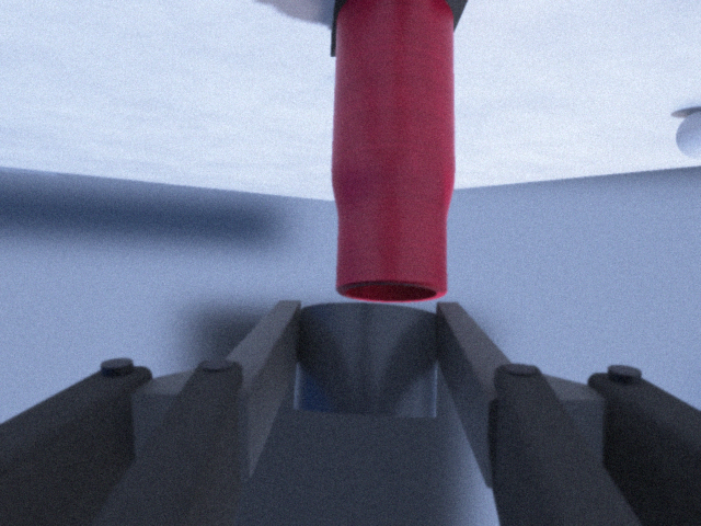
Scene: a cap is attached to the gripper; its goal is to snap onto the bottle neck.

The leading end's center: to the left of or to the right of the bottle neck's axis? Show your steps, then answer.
Leading end at (369, 313), bottle neck at (391, 293)
Gap along the axis ≈ 6.8 mm
Pushed straight on, it lands at (370, 286)
Its miss has a component of 20.9 px to the left
Scale that way ≈ 3.79 px/mm
Offset = 20.9 / 3.79 = 5.5 mm
So: left
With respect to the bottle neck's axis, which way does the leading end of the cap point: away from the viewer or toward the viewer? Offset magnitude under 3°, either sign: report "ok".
ok
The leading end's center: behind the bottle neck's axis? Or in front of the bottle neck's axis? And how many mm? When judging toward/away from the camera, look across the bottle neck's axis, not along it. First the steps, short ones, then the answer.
Leading end at (369, 313), bottle neck at (391, 293)
Gap along the axis ≈ 6.8 mm
Pushed straight on, it lands at (370, 286)
Its miss has a component of 6.3 px toward the viewer
Scale that way ≈ 0.71 px/mm
Offset = 6.3 / 0.71 = 8.9 mm
So: 8.9 mm in front
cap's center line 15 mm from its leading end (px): (366, 373)
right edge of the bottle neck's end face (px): (444, 294)
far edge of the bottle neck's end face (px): (390, 302)
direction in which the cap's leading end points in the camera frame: [0.06, -0.98, 0.21]
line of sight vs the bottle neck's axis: 80°
